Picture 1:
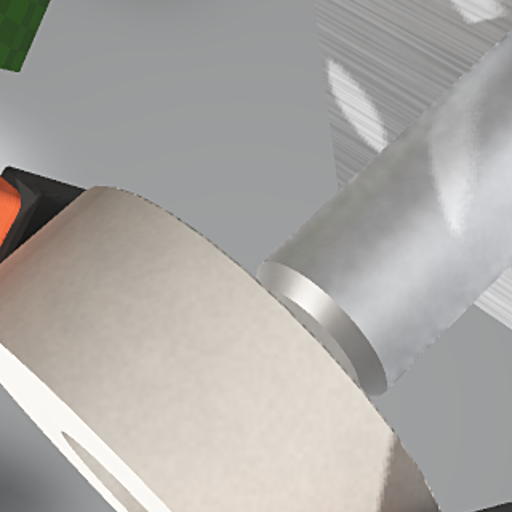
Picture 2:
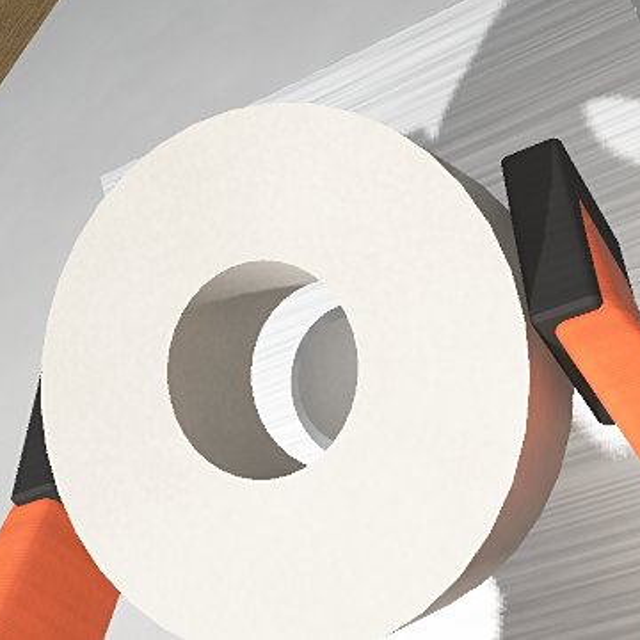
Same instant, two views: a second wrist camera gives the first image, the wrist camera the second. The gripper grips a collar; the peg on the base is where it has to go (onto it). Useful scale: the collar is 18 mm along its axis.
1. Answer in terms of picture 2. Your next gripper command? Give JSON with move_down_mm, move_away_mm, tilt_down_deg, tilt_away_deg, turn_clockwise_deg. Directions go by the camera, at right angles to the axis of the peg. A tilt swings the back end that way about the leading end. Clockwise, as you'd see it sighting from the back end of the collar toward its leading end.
{"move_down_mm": 0.7, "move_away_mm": 0.5, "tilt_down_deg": 0, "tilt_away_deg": 0, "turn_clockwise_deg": 0}
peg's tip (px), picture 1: [307, 343]
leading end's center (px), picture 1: [255, 387]
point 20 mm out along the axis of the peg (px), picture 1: [173, 472]
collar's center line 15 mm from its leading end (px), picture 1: [154, 485]
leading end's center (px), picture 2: [334, 373]
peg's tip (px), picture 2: [355, 380]
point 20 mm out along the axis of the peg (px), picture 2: [278, 375]
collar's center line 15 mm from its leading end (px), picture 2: [273, 368]
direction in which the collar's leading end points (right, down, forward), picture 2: [0.45, 0.20, 0.87]
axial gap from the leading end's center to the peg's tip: 7.3 mm
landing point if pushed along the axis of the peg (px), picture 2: [359, 375]
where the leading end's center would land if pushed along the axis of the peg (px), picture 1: [303, 341]
